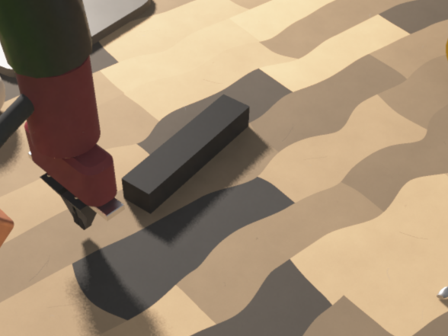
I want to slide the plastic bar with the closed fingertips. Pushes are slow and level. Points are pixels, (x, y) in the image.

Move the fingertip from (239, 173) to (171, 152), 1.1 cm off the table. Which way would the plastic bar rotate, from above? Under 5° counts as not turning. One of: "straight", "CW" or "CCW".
CW
